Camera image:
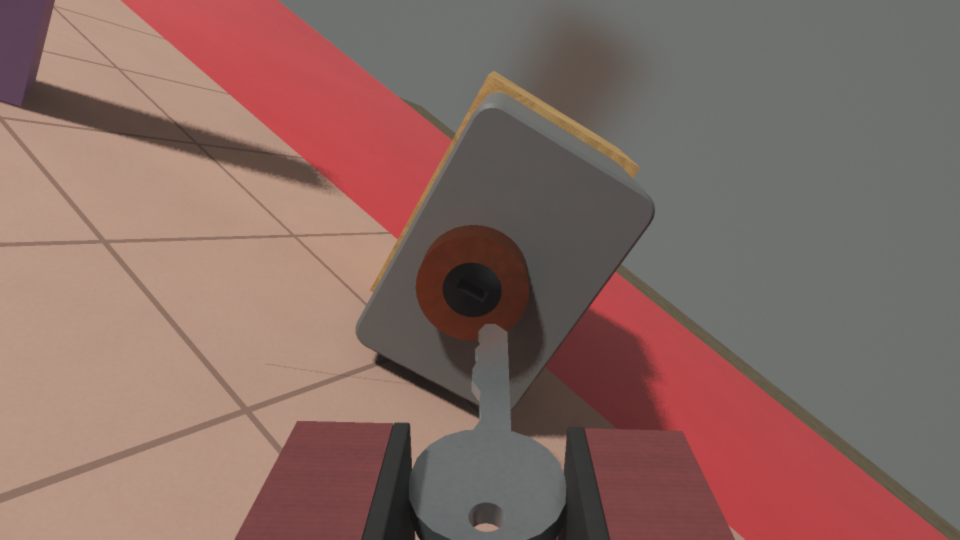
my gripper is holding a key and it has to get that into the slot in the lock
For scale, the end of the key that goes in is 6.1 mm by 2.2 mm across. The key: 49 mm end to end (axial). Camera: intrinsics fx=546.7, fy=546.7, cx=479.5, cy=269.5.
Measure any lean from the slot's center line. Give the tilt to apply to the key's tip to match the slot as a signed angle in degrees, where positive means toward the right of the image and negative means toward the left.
+2°

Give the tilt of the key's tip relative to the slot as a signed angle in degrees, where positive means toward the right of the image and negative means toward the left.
-2°

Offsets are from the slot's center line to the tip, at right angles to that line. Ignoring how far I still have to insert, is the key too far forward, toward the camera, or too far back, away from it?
It's too far back.

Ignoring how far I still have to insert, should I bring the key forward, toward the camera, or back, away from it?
I should bring it forward.

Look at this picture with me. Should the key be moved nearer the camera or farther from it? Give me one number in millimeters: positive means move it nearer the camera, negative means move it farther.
+2.6 mm

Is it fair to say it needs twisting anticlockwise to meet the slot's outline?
No

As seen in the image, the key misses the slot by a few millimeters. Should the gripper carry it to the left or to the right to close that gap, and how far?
To the left, 4.6 mm
